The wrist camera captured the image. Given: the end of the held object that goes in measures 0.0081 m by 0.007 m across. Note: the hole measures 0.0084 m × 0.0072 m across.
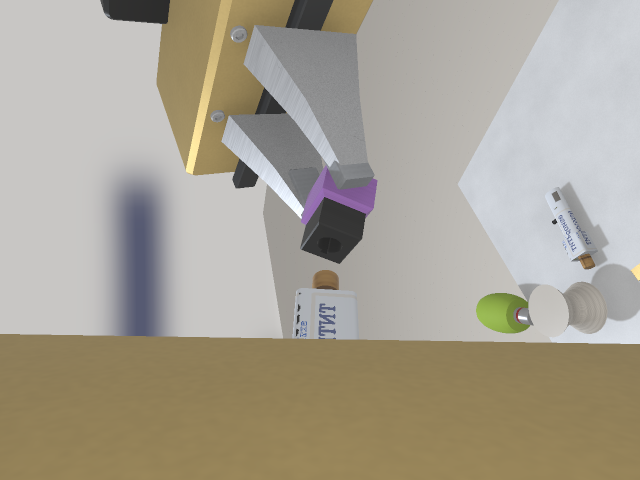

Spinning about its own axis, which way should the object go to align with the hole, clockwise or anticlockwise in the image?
It should go clockwise.

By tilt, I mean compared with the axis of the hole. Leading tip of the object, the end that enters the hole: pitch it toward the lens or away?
Toward the lens

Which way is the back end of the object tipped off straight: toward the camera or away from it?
The back end is tipped toward the camera.

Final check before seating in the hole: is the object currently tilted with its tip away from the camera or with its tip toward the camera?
It is tilted with its tip 12° away from the camera.

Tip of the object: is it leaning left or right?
Left.

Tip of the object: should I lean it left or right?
Right.

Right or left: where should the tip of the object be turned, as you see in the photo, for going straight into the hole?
right

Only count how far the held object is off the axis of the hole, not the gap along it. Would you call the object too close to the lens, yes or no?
Yes

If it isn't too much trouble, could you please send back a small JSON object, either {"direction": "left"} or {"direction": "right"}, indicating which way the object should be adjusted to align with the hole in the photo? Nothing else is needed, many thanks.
{"direction": "left"}
